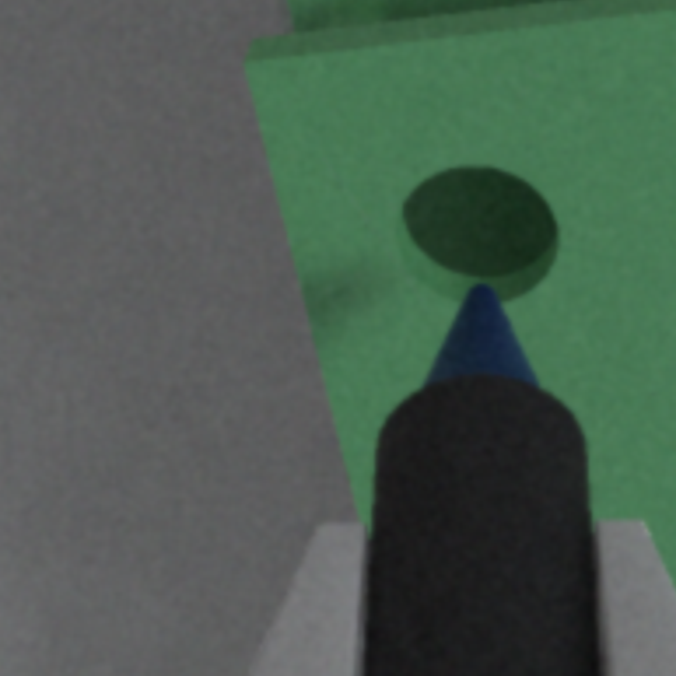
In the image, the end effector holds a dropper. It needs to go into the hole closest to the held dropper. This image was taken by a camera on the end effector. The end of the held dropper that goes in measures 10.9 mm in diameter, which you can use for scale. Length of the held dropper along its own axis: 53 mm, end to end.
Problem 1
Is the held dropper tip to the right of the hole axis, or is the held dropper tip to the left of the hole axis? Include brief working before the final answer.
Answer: Leading end at [481, 296], hole at [477, 236]
Gap along the axis ≈ 8.3 mm
Pushed straight in, it lands at [489, 236]
Its miss has a component of 12.3 px to the right
Scale that way ≈ 13.33 px/mm
Offset = 12.3 / 13.33 = 0.9 mm
Final answer: right
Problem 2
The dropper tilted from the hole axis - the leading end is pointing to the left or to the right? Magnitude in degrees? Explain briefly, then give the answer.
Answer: Leading end at [481, 296]
30 mm back along its center line: [481, 590]
If it were straight, that would be at [441, 565]
The difference has a component of 43.3 px to the right
At about 16.58 px/mm, that's 43.3 / 16.58 = 2.6 mm
Its rear end leans asin(2.6 / 30) = 5° that way, so its leading end points to the left
Final answer: left, 5°
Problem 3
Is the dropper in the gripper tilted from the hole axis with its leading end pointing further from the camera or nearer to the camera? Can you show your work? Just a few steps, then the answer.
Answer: Leading end at [481, 296]
30 mm back along its center line: [481, 590]
If it were straight, that would be at [441, 565]
The difference has a component of 20.2 px further from the camera
At about 12.78 px/mm, that's 20.2 / 12.78 = 1.6 mm
Its rear end leans asin(1.6 / 30) = 3° that way, so its leading end points nearer to the camera
Final answer: nearer
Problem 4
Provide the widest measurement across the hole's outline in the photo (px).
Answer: 163 px
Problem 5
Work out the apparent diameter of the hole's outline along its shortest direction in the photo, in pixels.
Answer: 138 px
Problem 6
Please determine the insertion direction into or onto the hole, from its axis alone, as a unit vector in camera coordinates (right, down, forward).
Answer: [0.08, -0.52, 0.85]
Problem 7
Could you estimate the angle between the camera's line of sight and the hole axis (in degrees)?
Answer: 32°
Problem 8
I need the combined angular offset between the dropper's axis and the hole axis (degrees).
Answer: 6°
